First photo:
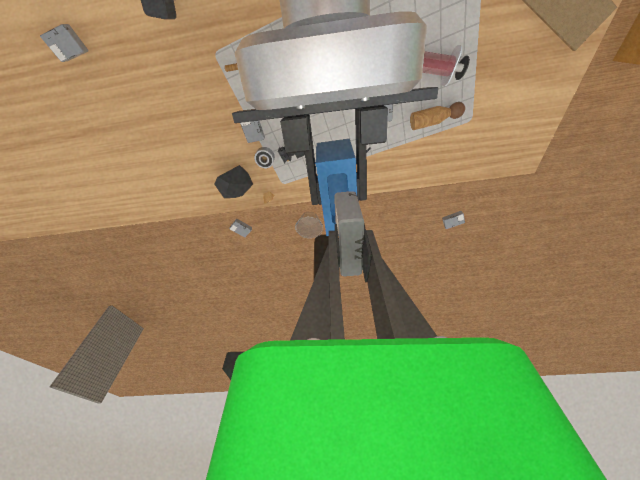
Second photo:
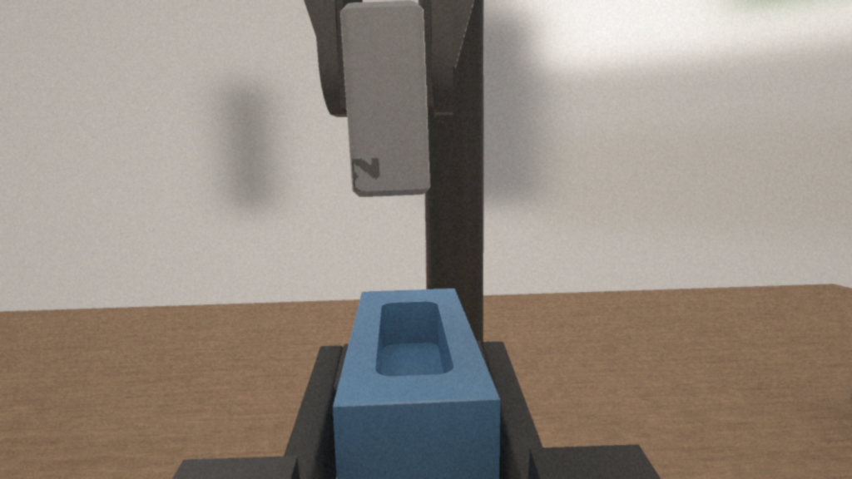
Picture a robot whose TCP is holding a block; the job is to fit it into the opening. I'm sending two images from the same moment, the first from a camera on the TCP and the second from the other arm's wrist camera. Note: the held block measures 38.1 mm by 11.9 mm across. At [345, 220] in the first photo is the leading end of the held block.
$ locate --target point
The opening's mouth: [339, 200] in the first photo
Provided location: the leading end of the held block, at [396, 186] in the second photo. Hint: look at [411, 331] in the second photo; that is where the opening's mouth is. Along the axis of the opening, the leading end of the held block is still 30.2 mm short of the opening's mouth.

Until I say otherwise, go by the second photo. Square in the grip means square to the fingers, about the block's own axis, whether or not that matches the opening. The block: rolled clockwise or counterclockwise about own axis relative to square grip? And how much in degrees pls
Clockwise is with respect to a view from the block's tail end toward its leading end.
counterclockwise, 3 deg

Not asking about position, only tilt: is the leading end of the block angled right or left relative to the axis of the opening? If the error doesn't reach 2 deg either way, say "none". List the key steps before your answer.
Leading end at [396, 186]
20 mm back along its center line: [391, 74]
If it were straight, that would be at [393, 74]
The difference has a component of 2.6 px left
At about 5.6 px/mm, that's 2.6 / 5.6 = 0.5 mm
Its tail end leans asin(0.5 / 20) = 1° that way, so its leading end points right
Answer: none

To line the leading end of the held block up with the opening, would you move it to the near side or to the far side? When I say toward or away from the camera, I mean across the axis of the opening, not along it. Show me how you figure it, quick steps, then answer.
The second photo: leading end at [396, 186], opening at [411, 331]
The first photo: leading end at [345, 220], opening at [339, 200]
Let g be the gap along the axis, d the offset away from the second photo's camera, and s the offset to the right in the second photo
s ≈ -2.2 mm
In the second photo it looks 26.6 mm out along the axis: 0.93 g + 0.36 d = 26.6
In the first photo it looks 11.8 mm out along the axis: 0.51 g + 0.86 d - 0.03 s = 11.8
Solving: g = 30.3 mm, d = -4.3 mm
Answer: far side

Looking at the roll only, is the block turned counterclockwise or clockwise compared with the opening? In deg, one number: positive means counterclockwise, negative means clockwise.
-3
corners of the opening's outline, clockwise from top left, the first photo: [326, 175], [347, 172], [350, 222], [332, 224]
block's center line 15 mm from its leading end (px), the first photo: [348, 236]
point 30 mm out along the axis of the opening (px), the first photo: [342, 226]
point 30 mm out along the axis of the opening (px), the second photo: [408, 185]
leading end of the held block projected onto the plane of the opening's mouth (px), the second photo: [400, 339]
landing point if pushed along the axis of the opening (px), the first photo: [342, 194]
